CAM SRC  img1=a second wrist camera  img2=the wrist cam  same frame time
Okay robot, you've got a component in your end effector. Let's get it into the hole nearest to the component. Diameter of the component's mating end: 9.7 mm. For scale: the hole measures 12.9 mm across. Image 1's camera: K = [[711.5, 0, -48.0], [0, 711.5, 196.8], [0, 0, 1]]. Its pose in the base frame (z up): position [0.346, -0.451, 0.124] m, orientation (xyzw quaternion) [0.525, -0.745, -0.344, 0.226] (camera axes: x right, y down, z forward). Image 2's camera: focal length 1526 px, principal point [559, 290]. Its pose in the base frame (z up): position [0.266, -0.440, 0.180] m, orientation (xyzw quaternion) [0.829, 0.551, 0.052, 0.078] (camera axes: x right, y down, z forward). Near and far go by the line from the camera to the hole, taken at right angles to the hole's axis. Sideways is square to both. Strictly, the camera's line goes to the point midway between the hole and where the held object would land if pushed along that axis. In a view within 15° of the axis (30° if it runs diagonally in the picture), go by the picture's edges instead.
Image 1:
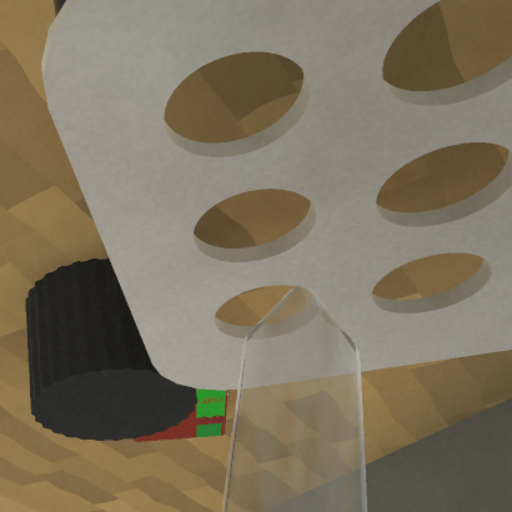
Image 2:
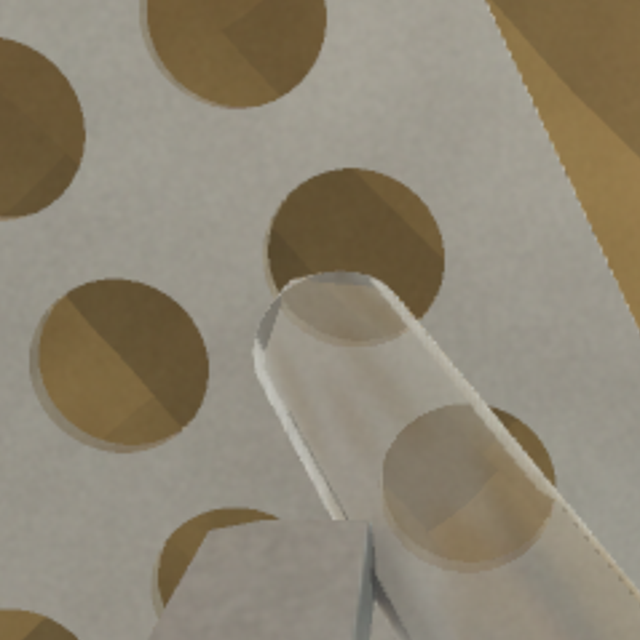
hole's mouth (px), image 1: [253, 227]
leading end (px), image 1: [302, 295]
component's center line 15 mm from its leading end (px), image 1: [297, 406]
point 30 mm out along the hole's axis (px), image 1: [345, 508]
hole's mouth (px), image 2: [353, 258]
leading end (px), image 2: [299, 295]
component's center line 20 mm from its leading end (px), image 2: [387, 426]
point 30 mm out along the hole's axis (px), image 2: [276, 354]
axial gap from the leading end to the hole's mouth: 9.3 mm
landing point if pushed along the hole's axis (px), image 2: [321, 270]
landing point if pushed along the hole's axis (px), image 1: [276, 224]

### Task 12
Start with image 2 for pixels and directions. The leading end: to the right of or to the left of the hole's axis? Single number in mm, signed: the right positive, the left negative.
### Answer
-2.3

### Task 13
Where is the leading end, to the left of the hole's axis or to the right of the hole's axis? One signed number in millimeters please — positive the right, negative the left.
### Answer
-2.3

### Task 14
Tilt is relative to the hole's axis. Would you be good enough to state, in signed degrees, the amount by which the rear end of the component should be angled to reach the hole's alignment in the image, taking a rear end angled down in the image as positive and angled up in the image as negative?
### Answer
-10.9°

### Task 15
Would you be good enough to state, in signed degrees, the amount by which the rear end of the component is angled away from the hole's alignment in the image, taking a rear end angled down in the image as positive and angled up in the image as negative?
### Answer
+10.9°

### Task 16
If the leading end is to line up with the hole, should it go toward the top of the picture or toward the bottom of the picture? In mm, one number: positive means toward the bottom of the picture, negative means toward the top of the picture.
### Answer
-0.8

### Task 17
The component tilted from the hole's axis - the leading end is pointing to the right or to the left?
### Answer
left

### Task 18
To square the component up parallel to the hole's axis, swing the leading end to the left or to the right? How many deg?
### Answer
22.4° right
